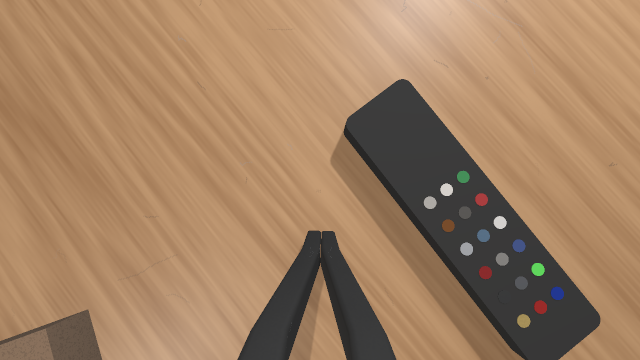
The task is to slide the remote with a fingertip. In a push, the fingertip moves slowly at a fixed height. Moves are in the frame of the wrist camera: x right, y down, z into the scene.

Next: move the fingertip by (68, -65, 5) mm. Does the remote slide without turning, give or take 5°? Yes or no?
No

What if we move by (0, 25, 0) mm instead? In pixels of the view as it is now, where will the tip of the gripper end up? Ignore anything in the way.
(321, 281)

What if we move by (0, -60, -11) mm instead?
(321, 136)

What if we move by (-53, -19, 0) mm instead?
(233, 207)
